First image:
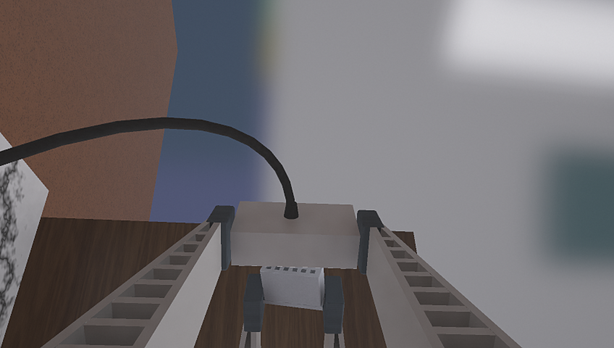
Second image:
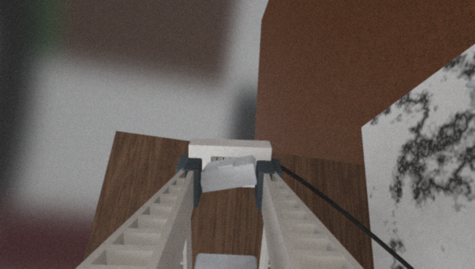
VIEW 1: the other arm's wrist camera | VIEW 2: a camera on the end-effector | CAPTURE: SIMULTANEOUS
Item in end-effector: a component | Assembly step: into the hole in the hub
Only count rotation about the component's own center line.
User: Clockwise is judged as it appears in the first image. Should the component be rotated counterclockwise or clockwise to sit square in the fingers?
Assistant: counterclockwise
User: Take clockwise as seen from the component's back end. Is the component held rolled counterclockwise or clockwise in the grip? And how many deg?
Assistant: 14° counterclockwise
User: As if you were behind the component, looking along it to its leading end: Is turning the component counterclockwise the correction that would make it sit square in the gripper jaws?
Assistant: no
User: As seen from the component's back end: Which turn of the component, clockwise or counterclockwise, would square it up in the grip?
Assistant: clockwise
